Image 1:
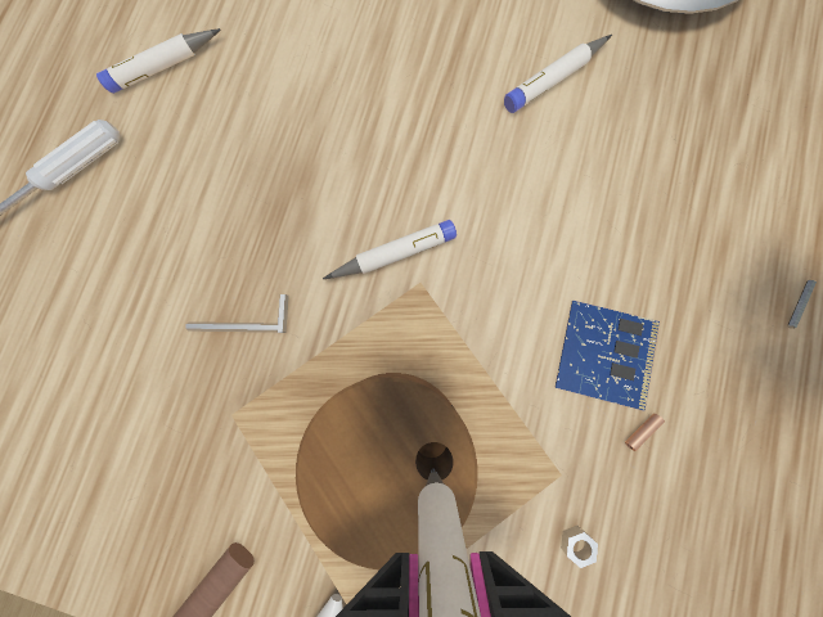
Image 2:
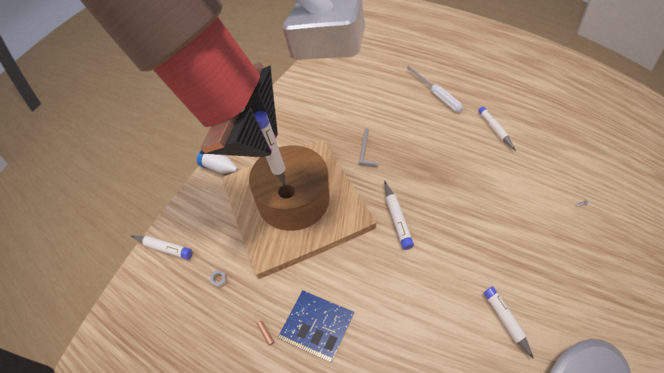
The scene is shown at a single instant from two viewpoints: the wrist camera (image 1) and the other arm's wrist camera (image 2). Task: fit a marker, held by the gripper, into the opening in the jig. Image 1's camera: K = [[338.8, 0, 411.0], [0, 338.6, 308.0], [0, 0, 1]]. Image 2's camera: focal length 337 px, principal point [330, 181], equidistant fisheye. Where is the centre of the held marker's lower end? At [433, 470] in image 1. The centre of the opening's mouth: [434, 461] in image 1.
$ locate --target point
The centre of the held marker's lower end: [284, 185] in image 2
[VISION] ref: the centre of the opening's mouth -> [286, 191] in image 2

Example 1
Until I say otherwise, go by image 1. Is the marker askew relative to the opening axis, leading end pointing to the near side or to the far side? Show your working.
Leading end at [433, 470]
50 mm back along its center line: [442, 552]
If it were straight, that would be at [441, 532]
The difference has a component of 19.7 px to the far side
At about 4.08 px/mm, that's 19.7 / 4.08 = 4.8 mm
Its tail end leans asin(4.8 / 50) = 6° that way, so its leading end points to the near side
Final answer: near side

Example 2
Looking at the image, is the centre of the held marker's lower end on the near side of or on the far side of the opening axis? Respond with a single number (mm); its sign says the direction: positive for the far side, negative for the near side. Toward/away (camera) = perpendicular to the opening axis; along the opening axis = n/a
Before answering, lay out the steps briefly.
Image 1: leading end at [433, 470], opening at [434, 461]
Image 2: leading end at [284, 185], opening at [286, 191]
Let g be the gap along the axis, d the offset away from image 1's camera, and s the offset to the right in image 1
s ≈ -1.0 mm
In image 1 it looks 3.0 mm out along the axis: 0.29 g + 0.96 d + 0.01 s = 3.0
In image 2 it looks 5.8 mm out along the axis: 0.59 g + 0.23 d - 0.77 s = 5.8
Solving: g = 8.3 mm, d = 0.6 mm
Final answer: 0.6

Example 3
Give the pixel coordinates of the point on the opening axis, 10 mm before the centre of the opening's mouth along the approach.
[435, 469]

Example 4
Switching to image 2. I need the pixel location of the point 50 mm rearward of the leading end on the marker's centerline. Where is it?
[271, 150]

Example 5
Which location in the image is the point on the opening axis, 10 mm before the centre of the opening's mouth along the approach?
[285, 185]

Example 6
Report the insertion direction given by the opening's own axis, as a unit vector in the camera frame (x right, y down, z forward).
[0.03, 0.60, 0.80]

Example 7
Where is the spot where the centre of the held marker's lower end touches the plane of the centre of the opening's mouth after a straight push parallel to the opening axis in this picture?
[285, 190]

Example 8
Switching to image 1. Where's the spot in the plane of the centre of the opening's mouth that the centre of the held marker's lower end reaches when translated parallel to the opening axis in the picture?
[432, 463]
